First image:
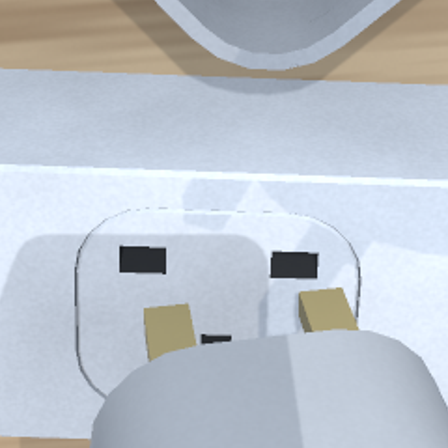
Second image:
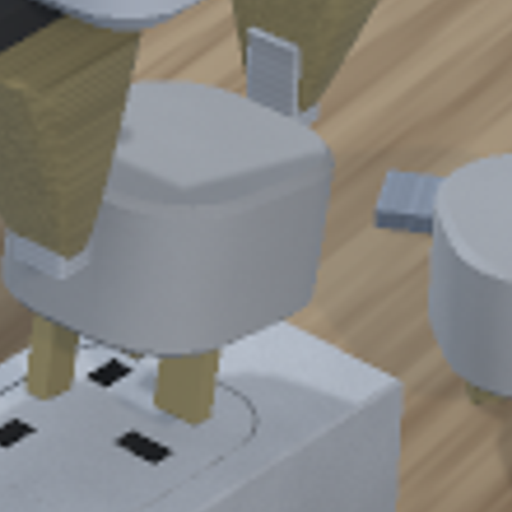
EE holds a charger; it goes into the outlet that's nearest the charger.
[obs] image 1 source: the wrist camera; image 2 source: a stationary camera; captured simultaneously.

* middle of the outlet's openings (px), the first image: x=216, y=316
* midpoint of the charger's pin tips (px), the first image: x=243, y=361
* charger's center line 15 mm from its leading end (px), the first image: x=262, y=435
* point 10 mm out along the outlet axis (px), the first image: x=214, y=361
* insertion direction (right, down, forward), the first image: [0.00, -0.36, 0.93]
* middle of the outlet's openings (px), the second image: x=106, y=427
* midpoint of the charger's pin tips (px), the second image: x=143, y=395
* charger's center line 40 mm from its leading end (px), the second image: x=176, y=154
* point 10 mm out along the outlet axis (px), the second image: x=107, y=372
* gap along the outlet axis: 5.4 mm
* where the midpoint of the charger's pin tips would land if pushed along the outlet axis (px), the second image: x=142, y=425
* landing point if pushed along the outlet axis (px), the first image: x=244, y=337
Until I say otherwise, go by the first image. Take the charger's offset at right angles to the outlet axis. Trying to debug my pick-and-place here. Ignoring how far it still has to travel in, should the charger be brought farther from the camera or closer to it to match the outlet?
Closer
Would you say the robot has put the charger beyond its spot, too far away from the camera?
Yes
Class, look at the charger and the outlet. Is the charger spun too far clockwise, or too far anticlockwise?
anticlockwise
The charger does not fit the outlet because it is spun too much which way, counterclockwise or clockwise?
counterclockwise
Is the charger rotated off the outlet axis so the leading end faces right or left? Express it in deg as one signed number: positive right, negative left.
-10
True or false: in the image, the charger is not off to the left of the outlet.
True
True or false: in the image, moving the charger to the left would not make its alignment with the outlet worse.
True
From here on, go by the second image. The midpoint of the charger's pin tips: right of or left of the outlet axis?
right
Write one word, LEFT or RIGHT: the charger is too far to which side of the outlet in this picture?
RIGHT
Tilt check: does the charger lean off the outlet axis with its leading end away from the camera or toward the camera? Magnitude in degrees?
toward, 7 deg
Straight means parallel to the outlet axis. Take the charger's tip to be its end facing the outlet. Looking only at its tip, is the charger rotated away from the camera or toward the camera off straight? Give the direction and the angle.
Toward the camera, 7°
